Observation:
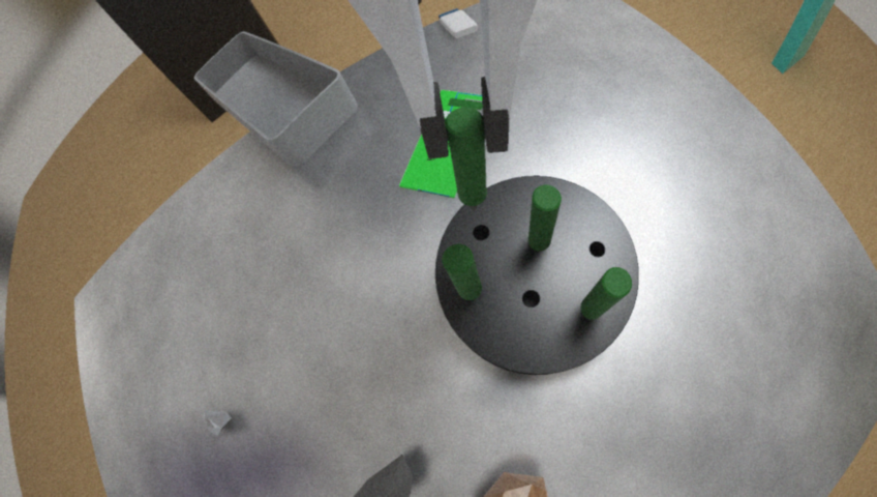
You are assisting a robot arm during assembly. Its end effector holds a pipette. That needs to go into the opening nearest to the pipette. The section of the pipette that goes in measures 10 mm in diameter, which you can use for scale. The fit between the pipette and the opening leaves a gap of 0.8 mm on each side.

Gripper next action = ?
Swing the pipette's top 3° left, pivoting on its bottom. Shift the pipette 1.5 mm right and 2.4 mm farther from the camera. Then slide it straight in.
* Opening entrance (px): [481, 232]
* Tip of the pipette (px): [473, 209]
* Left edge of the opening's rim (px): [472, 234]
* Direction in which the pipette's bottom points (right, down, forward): [0.14, 0.35, 0.93]
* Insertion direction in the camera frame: [0.19, 0.35, 0.92]
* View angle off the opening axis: 24°
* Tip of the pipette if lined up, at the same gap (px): [475, 205]
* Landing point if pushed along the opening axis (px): [479, 236]
